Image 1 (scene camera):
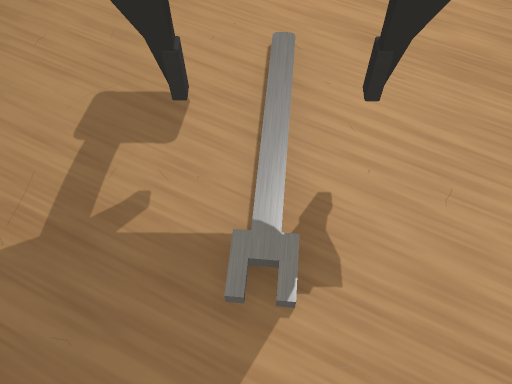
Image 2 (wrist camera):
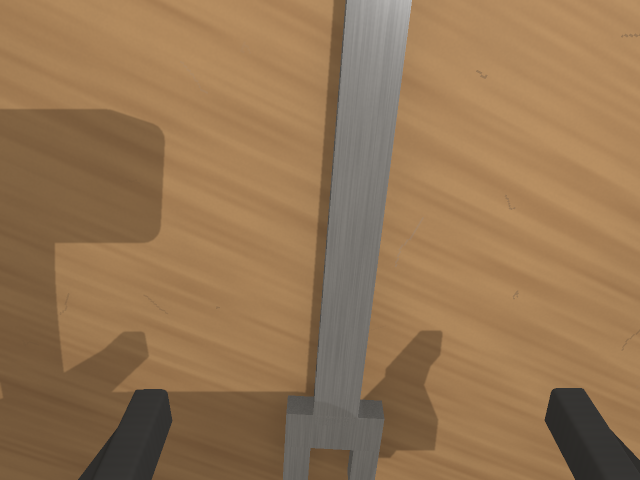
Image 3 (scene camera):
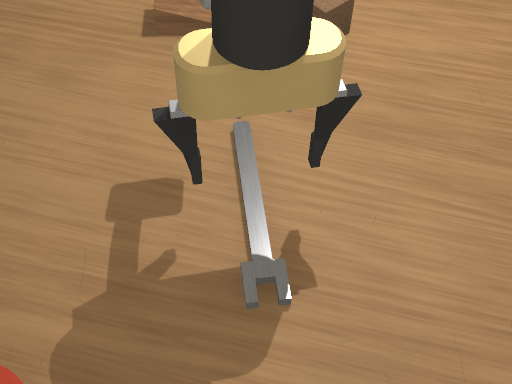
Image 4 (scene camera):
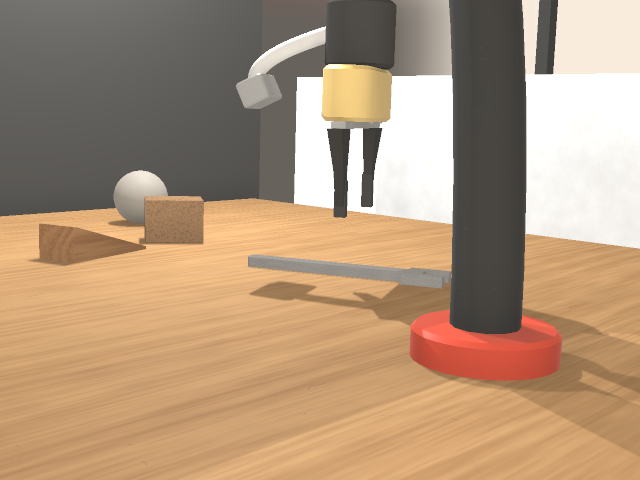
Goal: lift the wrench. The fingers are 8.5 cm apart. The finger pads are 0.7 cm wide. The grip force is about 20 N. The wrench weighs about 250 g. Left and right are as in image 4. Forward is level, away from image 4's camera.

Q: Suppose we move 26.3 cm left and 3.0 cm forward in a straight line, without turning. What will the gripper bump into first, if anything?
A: Nothing
